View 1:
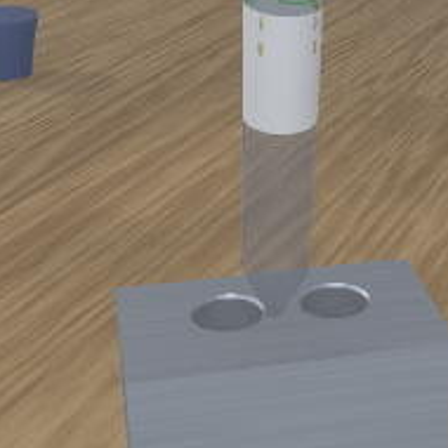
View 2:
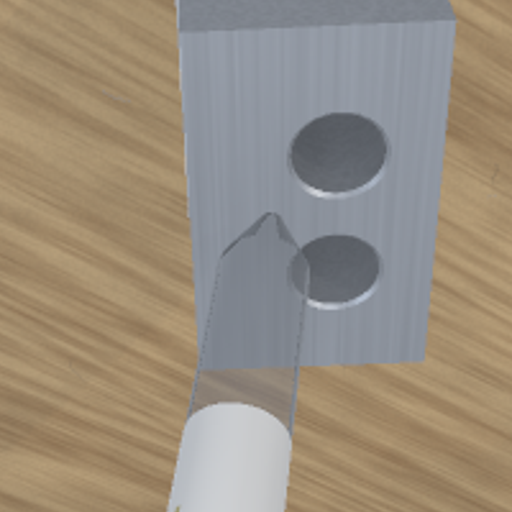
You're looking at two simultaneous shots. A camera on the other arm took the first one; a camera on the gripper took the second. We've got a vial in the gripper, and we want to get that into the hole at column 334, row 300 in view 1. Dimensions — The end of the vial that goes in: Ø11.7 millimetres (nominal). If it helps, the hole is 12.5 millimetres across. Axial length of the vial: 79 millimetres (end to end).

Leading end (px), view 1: (274, 311)
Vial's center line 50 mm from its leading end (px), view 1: (282, 52)
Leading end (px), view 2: (271, 220)
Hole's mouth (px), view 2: (335, 272)
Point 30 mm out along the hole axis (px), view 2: (359, 428)
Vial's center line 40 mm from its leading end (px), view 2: (235, 448)
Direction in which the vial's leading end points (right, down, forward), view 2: [0.15, -0.62, 0.77]
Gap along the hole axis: 4.2 mm
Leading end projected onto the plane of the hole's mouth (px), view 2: (269, 202)
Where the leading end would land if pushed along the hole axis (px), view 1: (274, 332)
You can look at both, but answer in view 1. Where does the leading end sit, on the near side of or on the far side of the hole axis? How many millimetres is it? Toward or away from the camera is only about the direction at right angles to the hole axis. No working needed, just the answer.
Near side, 11.4 mm
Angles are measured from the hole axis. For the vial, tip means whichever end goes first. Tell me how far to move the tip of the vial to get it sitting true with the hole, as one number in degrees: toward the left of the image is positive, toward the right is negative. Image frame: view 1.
-2°
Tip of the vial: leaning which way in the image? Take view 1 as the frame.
Left
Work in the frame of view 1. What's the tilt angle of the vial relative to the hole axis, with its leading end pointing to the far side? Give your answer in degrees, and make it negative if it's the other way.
8
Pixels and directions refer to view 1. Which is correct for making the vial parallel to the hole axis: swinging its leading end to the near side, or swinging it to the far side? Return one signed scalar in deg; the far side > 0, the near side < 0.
-8
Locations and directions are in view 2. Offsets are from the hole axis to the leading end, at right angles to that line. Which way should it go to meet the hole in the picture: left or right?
Right
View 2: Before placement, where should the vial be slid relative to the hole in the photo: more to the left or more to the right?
It should be slid more to the right.
